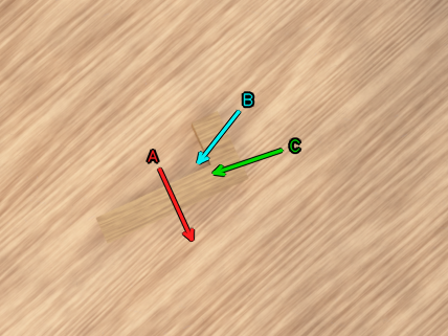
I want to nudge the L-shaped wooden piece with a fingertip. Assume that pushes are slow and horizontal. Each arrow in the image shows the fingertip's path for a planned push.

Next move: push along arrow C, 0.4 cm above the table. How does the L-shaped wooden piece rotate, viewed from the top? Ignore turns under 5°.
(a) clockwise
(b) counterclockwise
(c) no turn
c
